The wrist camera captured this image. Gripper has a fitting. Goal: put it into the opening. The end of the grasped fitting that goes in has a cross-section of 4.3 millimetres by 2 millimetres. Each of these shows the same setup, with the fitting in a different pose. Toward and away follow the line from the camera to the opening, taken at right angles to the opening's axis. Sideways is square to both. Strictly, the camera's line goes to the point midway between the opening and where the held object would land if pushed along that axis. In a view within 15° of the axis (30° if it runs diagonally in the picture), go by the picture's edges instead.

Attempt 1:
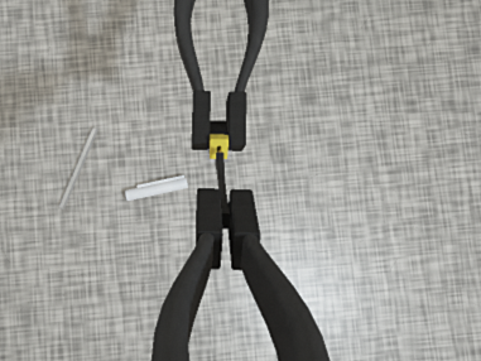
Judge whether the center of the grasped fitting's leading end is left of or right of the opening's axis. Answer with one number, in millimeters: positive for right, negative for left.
0
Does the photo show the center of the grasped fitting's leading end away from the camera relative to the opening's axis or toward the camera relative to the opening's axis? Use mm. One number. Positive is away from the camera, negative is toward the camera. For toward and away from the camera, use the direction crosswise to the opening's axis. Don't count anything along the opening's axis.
0

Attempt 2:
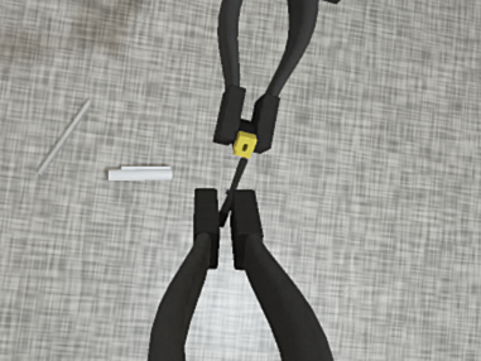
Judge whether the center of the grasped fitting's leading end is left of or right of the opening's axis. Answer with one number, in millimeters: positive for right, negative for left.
-2
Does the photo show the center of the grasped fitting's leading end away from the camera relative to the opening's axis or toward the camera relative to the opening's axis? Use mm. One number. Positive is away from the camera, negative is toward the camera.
+3

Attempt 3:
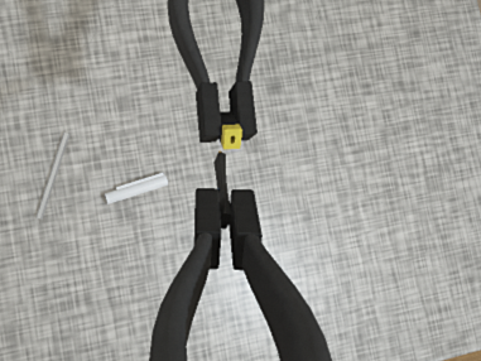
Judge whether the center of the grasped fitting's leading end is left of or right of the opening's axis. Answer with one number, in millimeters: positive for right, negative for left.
-10

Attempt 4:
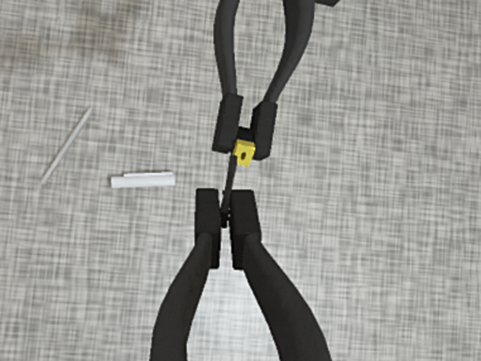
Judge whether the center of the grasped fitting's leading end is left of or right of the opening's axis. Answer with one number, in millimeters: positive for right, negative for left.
-5
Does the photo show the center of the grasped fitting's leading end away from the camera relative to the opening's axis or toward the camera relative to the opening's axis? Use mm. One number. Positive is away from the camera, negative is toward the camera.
-2

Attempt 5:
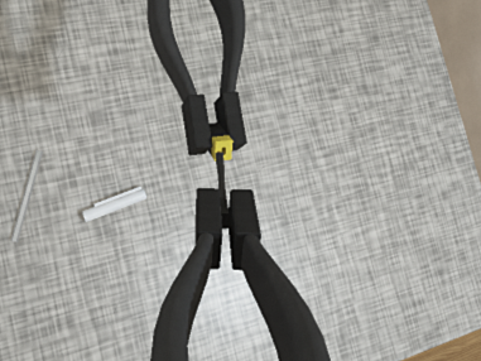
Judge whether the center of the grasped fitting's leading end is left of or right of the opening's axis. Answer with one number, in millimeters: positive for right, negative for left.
-3
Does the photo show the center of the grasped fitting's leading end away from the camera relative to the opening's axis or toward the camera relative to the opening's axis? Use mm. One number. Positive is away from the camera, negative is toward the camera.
-2

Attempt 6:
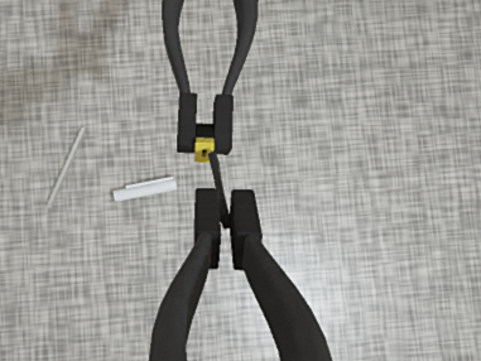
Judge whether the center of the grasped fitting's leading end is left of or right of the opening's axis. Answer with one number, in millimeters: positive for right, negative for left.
+4
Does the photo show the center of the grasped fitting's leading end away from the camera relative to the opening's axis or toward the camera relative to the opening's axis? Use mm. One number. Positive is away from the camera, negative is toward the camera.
0
